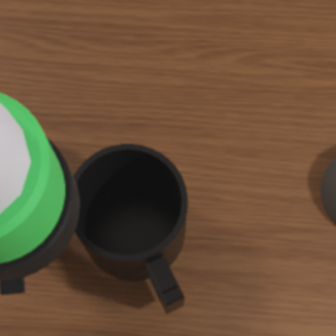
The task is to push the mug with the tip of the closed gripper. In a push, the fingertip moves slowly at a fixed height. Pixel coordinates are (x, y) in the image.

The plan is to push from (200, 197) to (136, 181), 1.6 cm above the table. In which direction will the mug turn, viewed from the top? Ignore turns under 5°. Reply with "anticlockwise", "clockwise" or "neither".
anticlockwise
